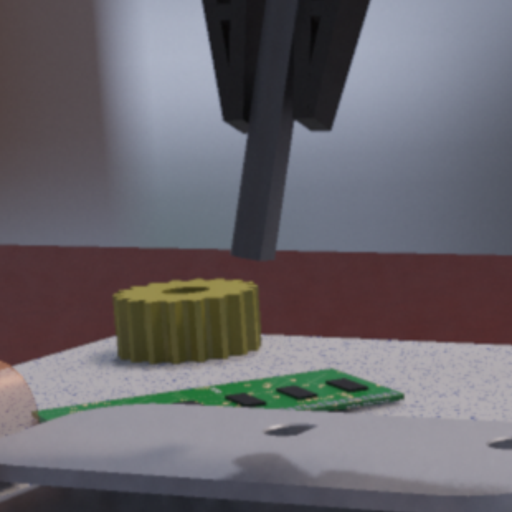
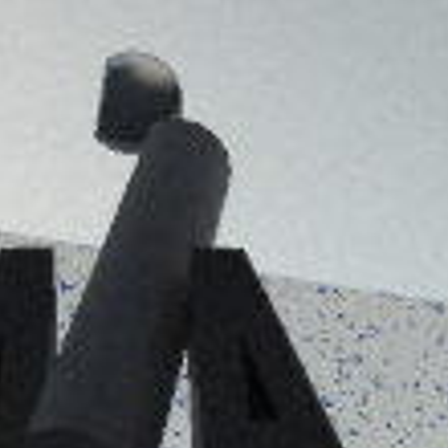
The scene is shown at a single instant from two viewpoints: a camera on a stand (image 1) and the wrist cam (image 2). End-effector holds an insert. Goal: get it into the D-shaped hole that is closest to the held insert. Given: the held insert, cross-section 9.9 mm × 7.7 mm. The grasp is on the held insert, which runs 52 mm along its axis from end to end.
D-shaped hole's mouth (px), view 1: (291, 429)
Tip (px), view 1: (254, 258)
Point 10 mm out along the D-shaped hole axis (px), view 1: (287, 381)
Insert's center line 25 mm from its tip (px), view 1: (272, 134)
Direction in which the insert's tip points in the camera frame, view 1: [-0.15, 0.98, 0.12]
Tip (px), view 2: (180, 168)
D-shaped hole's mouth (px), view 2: (132, 103)
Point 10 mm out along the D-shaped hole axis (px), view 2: (133, 125)
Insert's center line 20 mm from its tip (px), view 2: (147, 266)
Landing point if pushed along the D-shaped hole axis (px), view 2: (169, 79)
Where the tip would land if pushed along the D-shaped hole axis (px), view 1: (266, 432)
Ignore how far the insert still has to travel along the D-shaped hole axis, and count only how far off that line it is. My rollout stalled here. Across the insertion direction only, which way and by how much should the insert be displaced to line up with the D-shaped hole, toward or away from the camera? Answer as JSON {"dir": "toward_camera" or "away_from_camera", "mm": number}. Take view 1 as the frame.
{"dir": "away_from_camera", "mm": 1.0}
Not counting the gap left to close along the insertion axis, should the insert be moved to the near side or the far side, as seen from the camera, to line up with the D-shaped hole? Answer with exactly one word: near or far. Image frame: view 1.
far
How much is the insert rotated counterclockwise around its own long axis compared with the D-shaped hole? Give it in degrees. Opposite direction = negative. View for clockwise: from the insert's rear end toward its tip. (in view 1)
9.0
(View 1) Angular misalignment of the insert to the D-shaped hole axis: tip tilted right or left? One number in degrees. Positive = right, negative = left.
-12.0
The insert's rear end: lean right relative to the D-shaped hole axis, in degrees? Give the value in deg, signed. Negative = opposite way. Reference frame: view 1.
12.0
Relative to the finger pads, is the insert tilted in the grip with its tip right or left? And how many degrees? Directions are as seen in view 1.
10.0° left
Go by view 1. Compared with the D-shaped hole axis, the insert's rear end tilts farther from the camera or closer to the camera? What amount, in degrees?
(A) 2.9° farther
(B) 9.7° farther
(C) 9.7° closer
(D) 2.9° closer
A
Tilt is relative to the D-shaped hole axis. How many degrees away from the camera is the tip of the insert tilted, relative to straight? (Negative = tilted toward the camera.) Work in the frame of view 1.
-2.9°
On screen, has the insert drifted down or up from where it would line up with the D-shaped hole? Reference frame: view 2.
Up
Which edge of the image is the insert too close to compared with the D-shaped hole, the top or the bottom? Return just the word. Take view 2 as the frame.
top
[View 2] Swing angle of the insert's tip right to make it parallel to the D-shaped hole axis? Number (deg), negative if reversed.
-10.0
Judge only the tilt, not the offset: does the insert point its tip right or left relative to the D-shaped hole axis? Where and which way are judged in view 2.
Right
